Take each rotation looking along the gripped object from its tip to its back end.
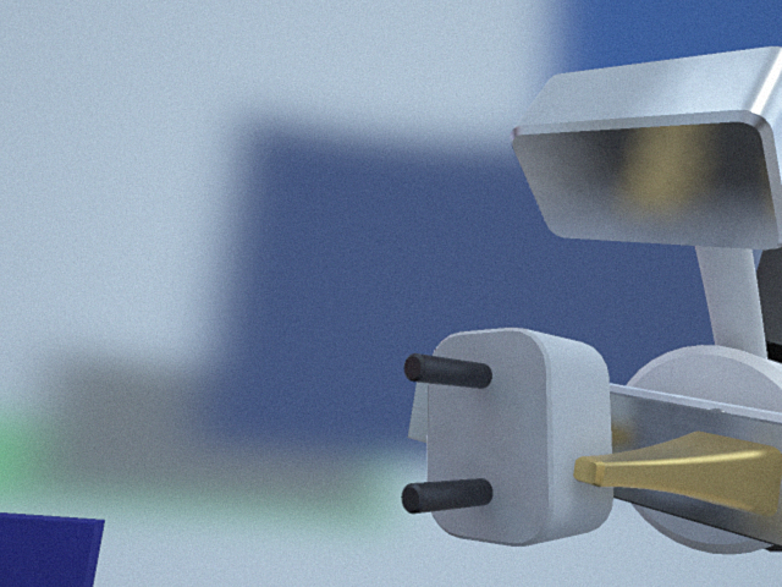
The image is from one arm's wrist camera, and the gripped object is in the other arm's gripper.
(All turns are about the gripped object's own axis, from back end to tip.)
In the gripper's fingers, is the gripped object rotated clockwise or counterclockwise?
Counterclockwise

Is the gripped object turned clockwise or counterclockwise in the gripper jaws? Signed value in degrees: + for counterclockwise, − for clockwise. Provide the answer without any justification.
+11

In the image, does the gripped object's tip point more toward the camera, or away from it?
Toward
